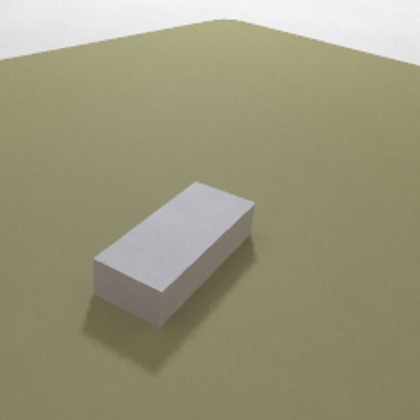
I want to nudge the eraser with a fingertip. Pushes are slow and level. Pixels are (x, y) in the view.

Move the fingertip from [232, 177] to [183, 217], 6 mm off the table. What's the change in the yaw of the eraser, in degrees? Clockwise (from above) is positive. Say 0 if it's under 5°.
-12
